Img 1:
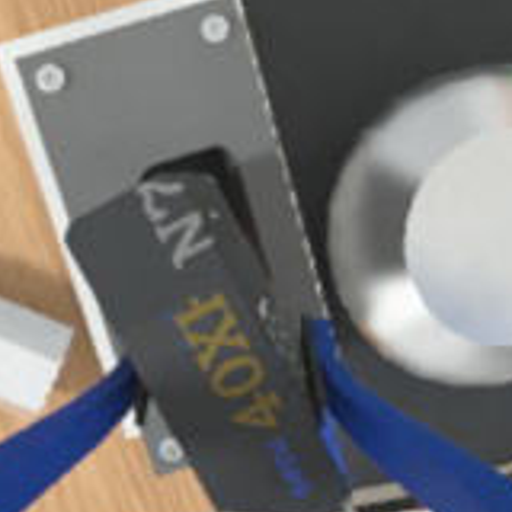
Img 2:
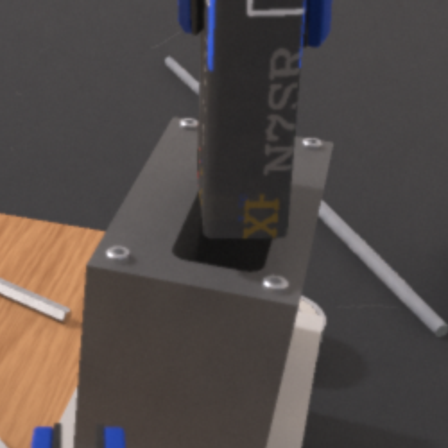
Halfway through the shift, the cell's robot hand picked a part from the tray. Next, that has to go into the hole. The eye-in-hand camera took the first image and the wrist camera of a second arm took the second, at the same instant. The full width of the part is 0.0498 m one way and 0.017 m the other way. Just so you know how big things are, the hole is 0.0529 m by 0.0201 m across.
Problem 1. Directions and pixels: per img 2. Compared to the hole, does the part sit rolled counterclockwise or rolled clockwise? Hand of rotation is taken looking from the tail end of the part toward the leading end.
Counterclockwise
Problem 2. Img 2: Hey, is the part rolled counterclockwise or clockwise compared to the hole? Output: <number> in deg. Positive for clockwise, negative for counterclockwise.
-12
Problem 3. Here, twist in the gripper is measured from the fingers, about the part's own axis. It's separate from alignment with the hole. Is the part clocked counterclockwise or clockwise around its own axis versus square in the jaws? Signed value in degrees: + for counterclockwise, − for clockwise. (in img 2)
29
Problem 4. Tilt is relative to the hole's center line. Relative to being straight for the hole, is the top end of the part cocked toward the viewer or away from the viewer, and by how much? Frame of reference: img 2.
Away from the viewer, 6°
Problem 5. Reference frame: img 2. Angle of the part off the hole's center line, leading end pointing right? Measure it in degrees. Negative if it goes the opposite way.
7
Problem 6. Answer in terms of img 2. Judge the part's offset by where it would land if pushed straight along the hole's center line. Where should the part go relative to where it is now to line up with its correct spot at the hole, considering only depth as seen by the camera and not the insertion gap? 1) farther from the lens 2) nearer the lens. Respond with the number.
1
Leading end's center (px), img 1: (231, 300)
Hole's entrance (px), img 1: (221, 281)
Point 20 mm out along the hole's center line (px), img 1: (231, 299)
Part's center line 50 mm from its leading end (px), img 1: (218, 343)
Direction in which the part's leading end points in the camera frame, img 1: [0.05, -0.15, 0.99]
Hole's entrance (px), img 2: (234, 213)
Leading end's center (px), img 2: (238, 201)
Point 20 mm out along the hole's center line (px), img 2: (248, 129)
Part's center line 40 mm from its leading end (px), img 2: (247, 8)
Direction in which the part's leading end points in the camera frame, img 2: [0.04, 0.86, 0.51]
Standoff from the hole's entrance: 0.0047 m
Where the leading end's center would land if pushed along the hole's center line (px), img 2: (234, 220)
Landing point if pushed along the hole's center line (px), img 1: (229, 296)
